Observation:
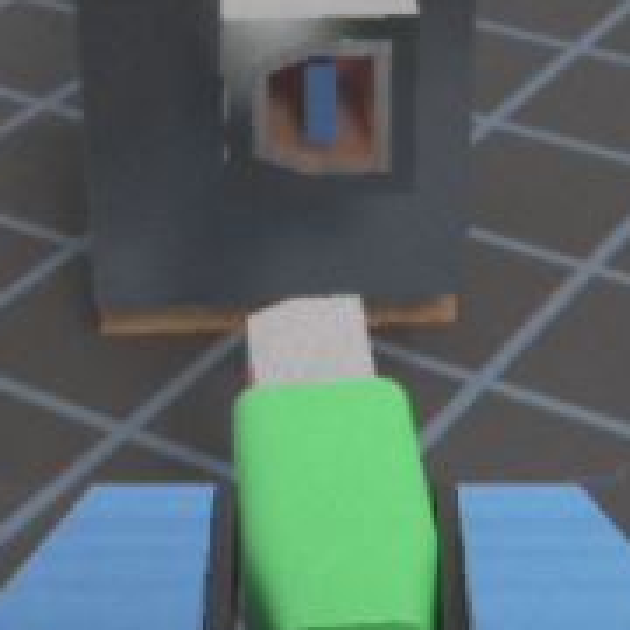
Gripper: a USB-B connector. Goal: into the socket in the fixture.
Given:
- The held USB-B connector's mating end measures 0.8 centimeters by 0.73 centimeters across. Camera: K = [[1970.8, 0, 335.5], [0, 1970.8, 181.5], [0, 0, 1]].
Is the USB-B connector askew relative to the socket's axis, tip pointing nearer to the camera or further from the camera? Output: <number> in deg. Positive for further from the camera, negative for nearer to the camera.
-0.9
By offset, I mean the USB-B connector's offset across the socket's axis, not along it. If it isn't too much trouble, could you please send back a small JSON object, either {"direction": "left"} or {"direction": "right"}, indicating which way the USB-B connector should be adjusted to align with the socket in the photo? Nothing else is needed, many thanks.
{"direction": "right"}
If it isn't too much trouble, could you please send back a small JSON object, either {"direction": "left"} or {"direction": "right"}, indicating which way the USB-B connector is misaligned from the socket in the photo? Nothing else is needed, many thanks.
{"direction": "left"}
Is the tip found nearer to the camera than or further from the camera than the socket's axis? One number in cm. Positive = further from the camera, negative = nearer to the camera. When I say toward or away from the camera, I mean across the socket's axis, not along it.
0.59
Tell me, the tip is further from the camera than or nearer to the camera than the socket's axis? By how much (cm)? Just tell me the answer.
further, 0.59 cm
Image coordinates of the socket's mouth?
x=321, y=108
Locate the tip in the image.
x=304, y=346
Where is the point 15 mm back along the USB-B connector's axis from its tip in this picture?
x=324, y=490
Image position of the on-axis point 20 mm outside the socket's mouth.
x=340, y=246
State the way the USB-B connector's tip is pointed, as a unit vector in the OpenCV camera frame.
[-0.10, -0.49, 0.86]
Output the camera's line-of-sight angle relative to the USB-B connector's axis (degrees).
34.8°
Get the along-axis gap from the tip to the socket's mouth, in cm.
2.24 cm
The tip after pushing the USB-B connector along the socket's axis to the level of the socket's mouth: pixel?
x=287, y=182
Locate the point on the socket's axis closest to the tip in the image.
x=343, y=265
